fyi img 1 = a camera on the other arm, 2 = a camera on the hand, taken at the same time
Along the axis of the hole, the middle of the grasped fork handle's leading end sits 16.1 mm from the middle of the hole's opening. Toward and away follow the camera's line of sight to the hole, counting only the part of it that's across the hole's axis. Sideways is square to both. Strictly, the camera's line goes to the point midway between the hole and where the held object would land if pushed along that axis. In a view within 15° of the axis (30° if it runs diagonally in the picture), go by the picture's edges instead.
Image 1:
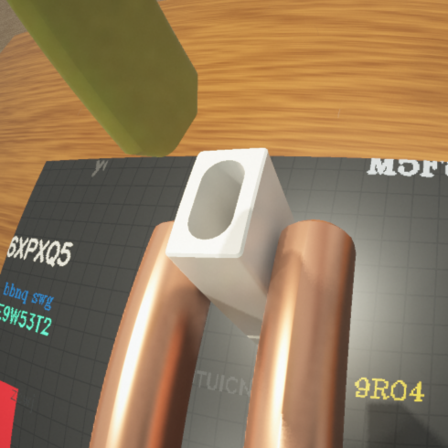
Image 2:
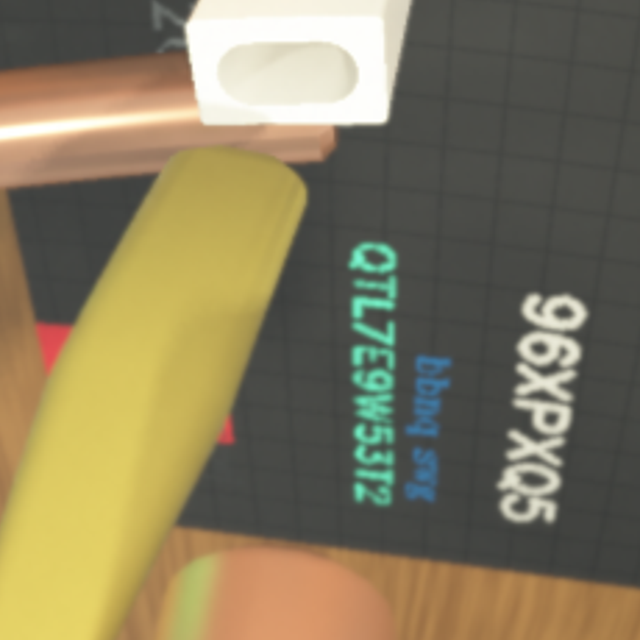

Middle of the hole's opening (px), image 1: (216, 197)
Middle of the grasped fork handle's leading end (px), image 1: (175, 130)
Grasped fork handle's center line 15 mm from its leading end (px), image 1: (111, 37)
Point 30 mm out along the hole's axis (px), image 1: (130, 31)
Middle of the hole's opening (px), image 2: (287, 73)
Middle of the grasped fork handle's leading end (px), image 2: (243, 167)
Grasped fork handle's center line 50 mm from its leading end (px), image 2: (82, 529)
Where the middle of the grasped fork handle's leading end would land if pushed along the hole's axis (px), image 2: (272, 81)
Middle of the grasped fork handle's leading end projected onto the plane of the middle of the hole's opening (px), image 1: (218, 206)
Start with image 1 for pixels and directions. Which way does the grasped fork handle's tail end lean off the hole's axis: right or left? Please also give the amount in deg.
Left, 7°
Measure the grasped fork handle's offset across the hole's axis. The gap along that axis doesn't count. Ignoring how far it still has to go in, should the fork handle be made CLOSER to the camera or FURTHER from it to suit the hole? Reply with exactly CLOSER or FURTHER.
FURTHER
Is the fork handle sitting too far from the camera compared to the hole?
No
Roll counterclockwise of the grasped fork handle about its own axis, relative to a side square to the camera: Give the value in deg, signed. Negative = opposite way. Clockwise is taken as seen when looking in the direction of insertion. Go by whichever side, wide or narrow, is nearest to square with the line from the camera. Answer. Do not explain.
+33
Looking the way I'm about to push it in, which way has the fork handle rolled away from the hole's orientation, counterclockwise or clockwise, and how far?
Clockwise, 13°.
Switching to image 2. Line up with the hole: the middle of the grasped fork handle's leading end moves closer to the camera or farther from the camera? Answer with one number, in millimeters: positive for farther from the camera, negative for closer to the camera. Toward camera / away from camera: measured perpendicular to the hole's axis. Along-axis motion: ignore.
-1.4
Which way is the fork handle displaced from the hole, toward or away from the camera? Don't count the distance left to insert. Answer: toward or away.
away
